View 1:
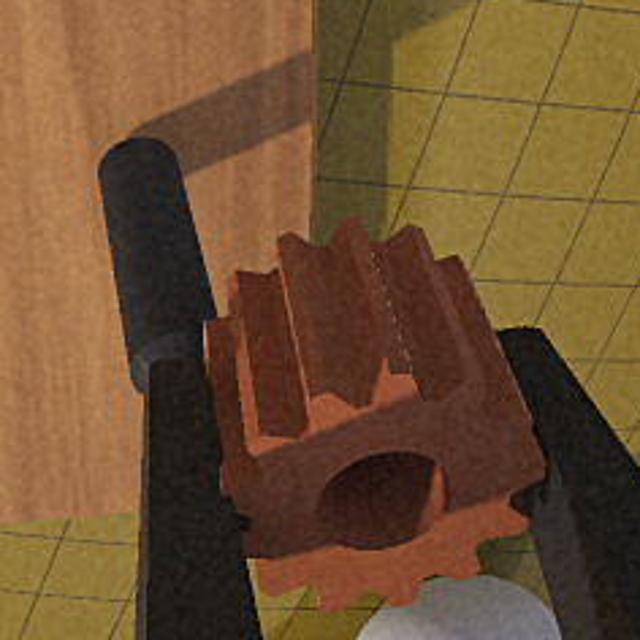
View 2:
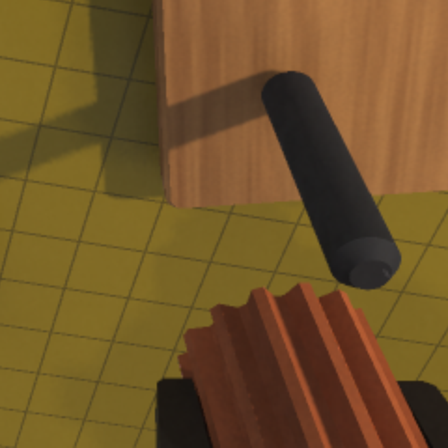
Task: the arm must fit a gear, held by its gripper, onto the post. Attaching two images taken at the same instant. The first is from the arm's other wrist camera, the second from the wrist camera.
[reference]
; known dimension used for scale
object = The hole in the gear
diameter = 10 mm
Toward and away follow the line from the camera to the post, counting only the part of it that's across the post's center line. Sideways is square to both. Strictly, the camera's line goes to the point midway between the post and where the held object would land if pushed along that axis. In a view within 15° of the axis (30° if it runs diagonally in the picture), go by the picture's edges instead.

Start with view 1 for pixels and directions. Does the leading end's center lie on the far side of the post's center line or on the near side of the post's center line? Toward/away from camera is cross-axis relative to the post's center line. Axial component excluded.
near side
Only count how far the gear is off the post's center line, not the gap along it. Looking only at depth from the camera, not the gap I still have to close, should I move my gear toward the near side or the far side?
Toward the far side.
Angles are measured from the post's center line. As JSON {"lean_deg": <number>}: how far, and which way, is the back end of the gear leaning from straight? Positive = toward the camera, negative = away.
{"lean_deg": 7}
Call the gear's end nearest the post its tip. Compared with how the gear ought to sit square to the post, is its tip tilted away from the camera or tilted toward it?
Away from the camera
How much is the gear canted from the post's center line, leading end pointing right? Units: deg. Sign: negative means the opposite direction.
+4
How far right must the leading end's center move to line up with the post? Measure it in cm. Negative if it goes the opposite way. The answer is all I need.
-1.4
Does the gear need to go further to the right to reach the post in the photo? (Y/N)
N
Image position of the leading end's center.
(341, 334)
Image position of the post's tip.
(182, 381)
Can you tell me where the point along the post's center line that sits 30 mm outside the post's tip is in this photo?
(234, 636)
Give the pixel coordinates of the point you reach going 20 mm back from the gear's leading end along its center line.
(377, 478)
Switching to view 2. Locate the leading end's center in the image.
(270, 341)
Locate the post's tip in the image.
(370, 275)
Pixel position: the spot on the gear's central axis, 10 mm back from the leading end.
(301, 426)
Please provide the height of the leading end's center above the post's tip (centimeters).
0.4 cm
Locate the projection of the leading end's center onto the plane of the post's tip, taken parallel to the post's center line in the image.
(263, 315)
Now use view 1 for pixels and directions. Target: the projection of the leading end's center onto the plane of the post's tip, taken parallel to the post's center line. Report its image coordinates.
(332, 308)
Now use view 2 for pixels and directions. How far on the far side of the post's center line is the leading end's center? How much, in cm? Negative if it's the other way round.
+0.2
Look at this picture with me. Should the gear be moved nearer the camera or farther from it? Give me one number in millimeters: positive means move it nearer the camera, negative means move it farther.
+2 mm
